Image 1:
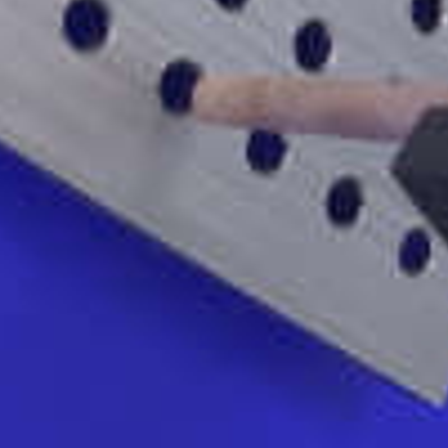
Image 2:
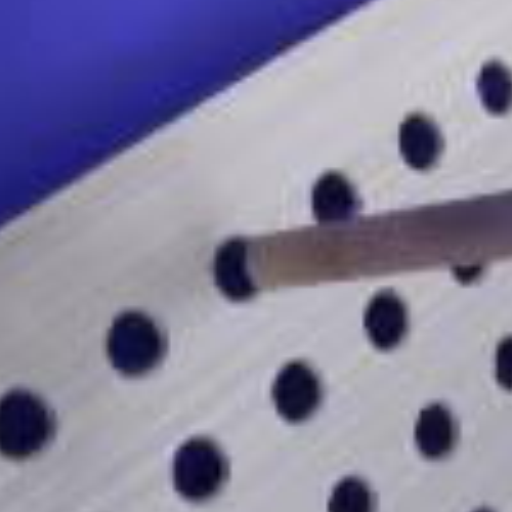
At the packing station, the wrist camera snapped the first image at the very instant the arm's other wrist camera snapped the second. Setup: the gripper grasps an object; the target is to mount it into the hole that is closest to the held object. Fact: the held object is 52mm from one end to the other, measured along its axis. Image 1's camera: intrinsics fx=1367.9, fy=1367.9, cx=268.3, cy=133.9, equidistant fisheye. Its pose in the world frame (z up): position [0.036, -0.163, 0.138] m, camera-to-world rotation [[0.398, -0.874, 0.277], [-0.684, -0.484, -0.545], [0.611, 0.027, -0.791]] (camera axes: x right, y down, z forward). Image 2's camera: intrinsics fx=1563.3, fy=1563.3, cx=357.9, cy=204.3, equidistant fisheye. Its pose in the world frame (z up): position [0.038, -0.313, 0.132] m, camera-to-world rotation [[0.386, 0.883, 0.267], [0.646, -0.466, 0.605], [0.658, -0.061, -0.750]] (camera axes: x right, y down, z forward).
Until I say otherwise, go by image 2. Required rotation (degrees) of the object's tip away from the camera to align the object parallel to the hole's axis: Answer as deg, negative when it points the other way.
0

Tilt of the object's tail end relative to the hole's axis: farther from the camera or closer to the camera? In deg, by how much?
0 deg

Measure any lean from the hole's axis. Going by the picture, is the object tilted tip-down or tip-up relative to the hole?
tip-down

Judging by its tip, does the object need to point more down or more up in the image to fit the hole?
up
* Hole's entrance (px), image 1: [184, 89]
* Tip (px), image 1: [213, 100]
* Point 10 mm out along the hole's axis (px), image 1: [238, 89]
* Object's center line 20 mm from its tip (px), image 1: [327, 108]
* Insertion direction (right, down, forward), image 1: [-0.61, -0.03, 0.79]
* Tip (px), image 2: [268, 262]
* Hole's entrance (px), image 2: [242, 269]
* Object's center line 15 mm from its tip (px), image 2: [379, 245]
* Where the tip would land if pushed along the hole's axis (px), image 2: [233, 264]
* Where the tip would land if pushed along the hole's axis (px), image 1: [184, 100]
